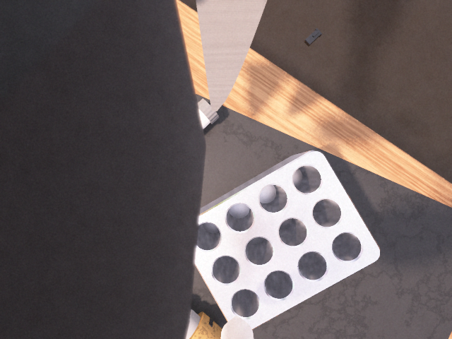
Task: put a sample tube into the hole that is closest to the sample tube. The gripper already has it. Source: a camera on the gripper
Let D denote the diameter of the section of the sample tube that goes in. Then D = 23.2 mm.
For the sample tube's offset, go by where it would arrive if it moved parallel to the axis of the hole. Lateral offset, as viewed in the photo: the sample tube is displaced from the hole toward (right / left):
Left
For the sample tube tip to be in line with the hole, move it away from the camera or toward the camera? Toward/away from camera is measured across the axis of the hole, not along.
away
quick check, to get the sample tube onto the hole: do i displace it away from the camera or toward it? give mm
away from the camera, 5 mm
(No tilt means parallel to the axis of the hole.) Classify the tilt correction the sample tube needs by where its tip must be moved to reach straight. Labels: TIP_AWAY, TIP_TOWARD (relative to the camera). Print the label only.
TIP_TOWARD
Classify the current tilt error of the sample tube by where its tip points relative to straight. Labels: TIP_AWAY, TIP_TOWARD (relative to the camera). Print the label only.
TIP_AWAY
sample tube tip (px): [237, 319]
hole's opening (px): [245, 304]
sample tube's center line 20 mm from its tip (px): [237, 335]
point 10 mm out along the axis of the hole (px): [245, 310]
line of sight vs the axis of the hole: 31 deg
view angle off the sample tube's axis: 28 deg
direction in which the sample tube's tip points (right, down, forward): [0.04, 0.09, 0.99]
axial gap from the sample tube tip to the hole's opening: 29 mm
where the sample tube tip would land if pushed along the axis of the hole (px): [236, 299]
